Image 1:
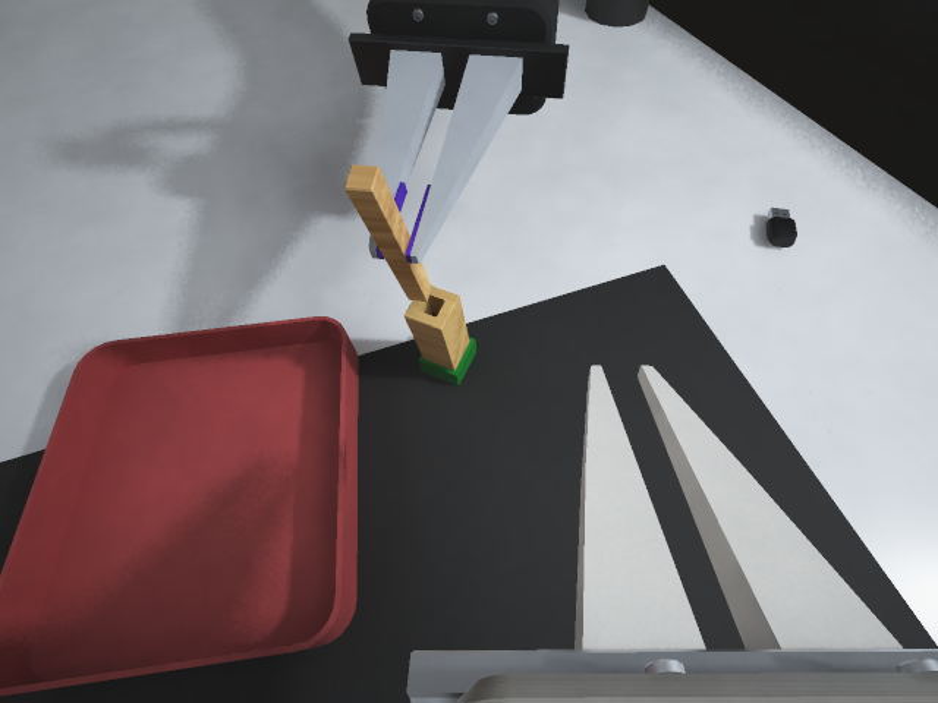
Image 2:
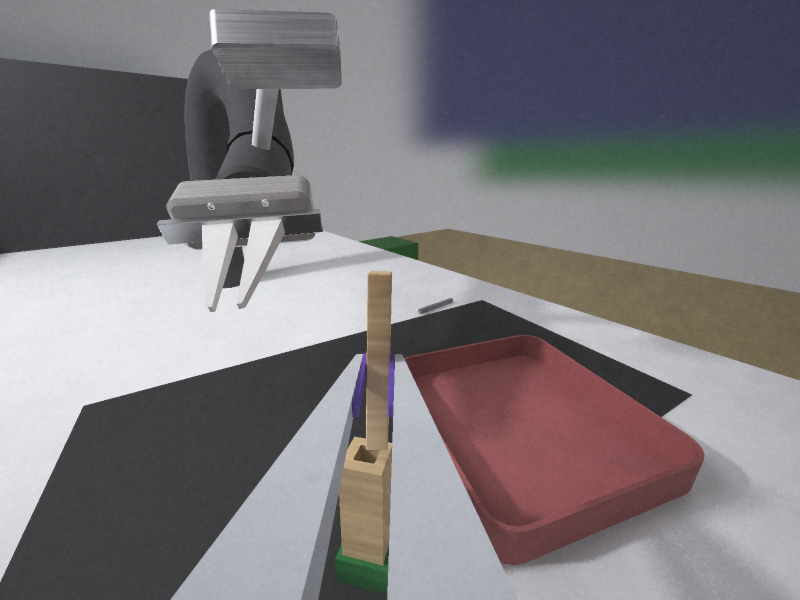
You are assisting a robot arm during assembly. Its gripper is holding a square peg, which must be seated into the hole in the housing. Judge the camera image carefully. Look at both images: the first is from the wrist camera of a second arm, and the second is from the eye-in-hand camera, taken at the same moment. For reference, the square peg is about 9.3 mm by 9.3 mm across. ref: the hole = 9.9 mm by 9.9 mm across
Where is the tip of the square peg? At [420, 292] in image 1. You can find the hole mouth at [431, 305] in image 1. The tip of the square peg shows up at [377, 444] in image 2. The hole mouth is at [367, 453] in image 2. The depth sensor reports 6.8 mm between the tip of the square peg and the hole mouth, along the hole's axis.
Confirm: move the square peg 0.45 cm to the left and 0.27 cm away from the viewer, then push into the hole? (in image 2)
Not yet. Tilt the square peg's rear end 5° toward the viewer, pivoting on its leading end. Twist it 13° clockwise, as seen from its rear end. Then make that move, and push it straight in.
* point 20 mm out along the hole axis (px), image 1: [423, 281]
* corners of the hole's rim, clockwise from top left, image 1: [427, 293], [445, 300], [436, 317], [417, 310]
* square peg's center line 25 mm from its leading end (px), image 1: [405, 263]
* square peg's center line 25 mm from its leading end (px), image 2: [378, 390]
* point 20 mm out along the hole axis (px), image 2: [366, 414]
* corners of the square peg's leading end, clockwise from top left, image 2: [368, 438], [387, 439], [386, 450], [367, 450]
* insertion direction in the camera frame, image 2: [-0.01, 0.96, 0.27]
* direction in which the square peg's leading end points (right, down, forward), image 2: [-0.03, 0.98, 0.18]
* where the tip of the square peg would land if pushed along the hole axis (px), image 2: [377, 457]
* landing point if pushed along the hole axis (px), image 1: [423, 300]

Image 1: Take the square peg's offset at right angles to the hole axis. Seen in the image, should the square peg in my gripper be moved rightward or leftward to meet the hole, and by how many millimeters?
Rightward, 3.0 mm
